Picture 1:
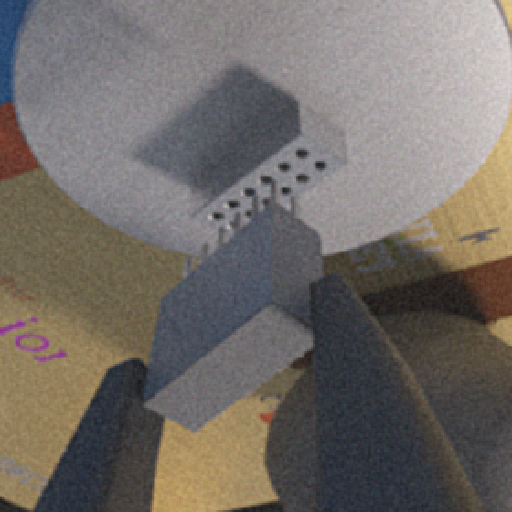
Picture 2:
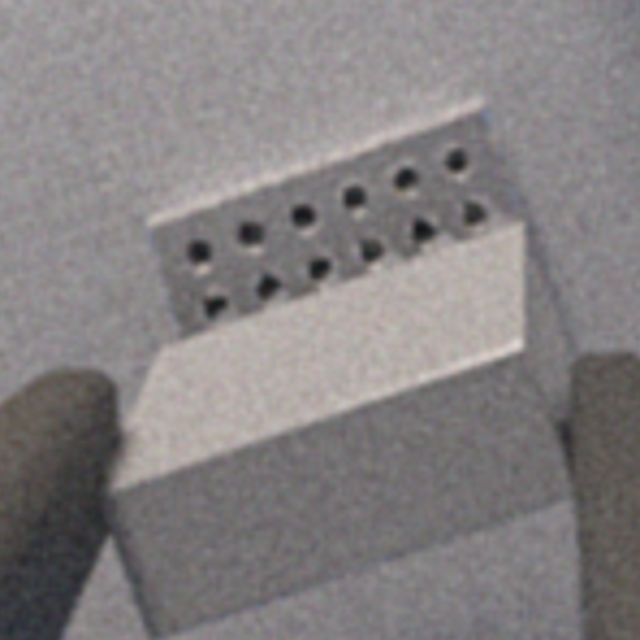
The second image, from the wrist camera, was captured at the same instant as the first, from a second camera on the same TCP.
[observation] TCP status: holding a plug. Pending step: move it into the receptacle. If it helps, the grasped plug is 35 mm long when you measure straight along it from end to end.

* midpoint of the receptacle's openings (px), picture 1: [266, 192]
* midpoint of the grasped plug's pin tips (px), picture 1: [241, 230]
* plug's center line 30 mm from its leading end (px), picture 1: [231, 350]
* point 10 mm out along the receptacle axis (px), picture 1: [268, 231]
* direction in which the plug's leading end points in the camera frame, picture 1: [0.00, -0.56, 0.83]
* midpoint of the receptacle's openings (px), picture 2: [337, 233]
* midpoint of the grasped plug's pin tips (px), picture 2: [374, 299]
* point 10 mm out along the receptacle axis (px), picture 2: [333, 247]
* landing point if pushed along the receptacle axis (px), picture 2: [376, 280]
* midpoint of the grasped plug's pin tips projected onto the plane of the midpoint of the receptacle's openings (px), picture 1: [240, 186]
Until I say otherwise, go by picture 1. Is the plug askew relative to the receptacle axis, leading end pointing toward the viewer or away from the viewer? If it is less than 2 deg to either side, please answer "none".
away
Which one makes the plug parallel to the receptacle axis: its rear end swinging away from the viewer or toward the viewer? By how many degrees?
away, 13 deg
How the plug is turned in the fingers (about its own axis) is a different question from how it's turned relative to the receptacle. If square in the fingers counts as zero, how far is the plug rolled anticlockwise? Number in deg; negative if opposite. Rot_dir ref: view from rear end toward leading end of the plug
17
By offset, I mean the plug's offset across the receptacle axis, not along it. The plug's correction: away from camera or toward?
Away from the camera.
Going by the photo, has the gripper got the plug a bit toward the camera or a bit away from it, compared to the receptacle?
A bit toward the camera, 2.0 mm.
